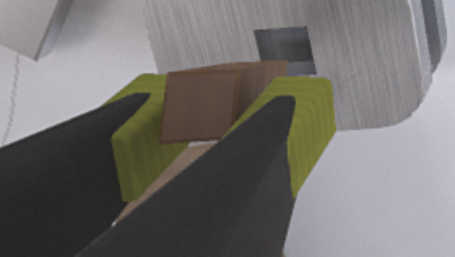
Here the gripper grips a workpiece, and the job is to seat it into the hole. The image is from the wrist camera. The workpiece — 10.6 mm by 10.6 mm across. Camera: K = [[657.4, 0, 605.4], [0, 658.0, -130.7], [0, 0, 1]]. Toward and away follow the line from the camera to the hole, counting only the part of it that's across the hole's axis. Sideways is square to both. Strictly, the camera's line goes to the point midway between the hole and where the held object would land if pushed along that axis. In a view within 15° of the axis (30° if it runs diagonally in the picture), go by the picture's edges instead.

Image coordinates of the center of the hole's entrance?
(285, 52)
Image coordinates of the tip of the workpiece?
(258, 88)
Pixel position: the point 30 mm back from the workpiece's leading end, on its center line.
(205, 104)
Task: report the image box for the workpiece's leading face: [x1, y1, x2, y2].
[230, 62, 284, 114]
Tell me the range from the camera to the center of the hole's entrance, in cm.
16.8 cm
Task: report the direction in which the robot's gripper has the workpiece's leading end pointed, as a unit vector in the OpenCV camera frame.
[-0.22, 0.23, 0.95]
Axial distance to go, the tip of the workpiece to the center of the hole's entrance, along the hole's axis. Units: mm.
14 mm
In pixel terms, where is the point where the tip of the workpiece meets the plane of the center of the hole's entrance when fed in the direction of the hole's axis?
(289, 53)
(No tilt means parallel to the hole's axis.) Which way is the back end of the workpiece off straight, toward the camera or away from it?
Toward the camera, by 29°.
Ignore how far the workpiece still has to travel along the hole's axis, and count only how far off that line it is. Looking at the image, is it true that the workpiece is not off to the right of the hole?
No
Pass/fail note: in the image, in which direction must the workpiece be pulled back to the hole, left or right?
Left
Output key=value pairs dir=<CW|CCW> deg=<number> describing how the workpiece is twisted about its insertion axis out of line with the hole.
dir=CW deg=6
